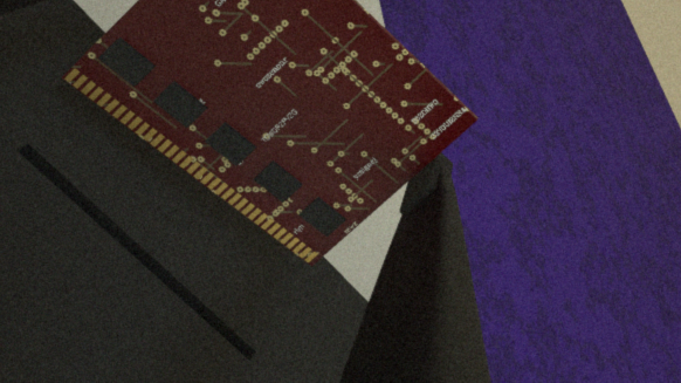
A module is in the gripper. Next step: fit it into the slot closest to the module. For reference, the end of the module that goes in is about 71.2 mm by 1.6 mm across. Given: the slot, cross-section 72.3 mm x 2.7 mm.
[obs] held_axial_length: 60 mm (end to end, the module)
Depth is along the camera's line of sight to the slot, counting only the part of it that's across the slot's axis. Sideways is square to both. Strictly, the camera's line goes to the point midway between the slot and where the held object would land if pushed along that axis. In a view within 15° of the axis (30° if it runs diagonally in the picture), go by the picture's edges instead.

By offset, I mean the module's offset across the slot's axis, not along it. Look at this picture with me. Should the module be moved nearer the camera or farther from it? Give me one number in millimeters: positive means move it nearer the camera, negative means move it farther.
+9.9 mm

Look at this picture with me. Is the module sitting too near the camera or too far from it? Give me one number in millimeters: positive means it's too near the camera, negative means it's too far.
-9.9 mm

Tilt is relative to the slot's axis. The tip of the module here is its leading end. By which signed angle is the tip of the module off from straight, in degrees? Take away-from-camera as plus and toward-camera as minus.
-14°

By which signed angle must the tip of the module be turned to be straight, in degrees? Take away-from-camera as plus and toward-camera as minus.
+14°

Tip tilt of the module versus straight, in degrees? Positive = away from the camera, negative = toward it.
-14°

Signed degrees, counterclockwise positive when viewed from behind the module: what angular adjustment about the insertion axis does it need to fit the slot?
-3

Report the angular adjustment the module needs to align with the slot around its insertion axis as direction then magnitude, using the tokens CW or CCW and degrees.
CW 3

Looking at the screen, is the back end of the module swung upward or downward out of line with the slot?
upward

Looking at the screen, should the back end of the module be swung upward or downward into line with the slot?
downward

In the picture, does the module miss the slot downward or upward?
It misses upward in the picture.

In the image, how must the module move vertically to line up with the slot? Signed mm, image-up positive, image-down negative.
-9.3 mm

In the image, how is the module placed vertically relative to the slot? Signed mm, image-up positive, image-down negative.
+9.3 mm
